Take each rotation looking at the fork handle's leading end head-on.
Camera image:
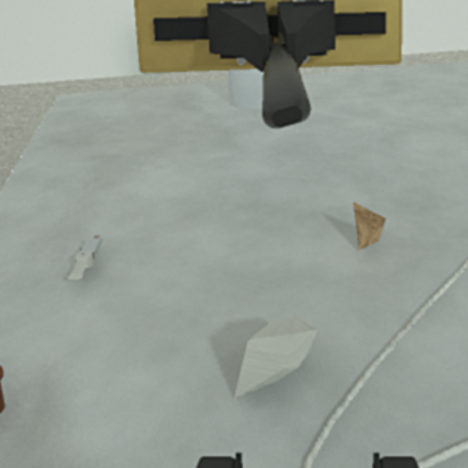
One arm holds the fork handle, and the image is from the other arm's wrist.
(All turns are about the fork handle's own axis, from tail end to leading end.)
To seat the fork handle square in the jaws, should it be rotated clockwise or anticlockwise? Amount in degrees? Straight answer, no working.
14.1° clockwise
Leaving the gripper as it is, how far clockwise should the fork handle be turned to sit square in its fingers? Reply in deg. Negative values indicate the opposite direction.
14.1
